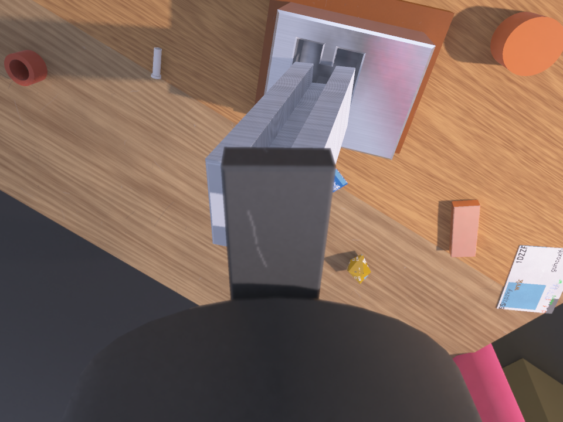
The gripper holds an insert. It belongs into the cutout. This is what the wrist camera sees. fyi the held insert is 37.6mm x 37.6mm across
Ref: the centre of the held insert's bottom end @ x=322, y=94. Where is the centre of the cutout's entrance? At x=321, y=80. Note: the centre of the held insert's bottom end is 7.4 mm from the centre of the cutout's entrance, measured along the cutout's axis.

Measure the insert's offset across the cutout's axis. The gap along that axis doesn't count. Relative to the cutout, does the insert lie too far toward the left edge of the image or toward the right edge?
It lies too far toward the right edge.

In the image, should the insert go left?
Yes

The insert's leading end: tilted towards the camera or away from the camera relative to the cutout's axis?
towards

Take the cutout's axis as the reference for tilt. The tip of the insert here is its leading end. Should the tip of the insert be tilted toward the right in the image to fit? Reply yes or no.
no

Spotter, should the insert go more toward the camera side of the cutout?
Yes

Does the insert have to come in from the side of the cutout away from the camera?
Yes

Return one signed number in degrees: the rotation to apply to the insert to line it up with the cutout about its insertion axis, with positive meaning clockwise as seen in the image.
8

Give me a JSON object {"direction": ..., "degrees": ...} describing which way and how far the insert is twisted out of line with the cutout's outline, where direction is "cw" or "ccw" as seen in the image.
{"direction": "ccw", "degrees": 8}
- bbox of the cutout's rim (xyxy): [284, 40, 362, 117]
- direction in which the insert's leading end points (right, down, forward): [0.25, -0.55, 0.80]
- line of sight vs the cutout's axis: 15 degrees
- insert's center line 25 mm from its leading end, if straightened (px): x=318, y=106
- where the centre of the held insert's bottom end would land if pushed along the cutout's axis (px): x=323, y=91
